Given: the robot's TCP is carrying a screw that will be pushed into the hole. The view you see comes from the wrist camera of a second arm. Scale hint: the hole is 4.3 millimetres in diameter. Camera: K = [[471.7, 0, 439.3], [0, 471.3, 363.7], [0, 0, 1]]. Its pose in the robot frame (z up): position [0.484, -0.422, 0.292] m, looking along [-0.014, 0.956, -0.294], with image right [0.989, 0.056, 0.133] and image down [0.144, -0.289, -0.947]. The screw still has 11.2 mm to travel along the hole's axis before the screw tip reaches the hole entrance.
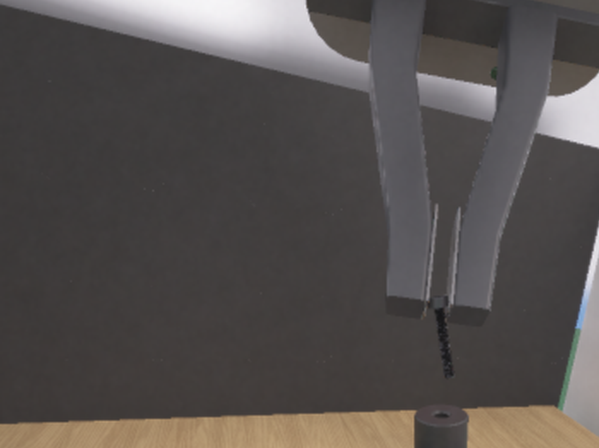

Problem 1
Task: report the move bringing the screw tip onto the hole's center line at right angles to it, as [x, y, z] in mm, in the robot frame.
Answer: [-1.9, 0.5, -0.2]
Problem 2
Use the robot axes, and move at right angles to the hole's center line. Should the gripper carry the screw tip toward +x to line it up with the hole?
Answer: No
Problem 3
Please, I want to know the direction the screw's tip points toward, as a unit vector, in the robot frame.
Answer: [0.28, -0.07, -0.96]
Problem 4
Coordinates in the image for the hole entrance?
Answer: x=441, y=414
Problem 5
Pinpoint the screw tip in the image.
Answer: x=449, y=377
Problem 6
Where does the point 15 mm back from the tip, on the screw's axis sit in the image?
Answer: x=441, y=322
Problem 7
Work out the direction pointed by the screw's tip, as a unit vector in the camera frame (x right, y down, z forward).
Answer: [0.15, 0.97, 0.21]
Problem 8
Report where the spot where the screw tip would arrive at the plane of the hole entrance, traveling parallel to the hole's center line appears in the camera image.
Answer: x=448, y=415
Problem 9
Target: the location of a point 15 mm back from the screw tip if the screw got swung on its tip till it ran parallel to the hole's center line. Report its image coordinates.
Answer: x=451, y=322
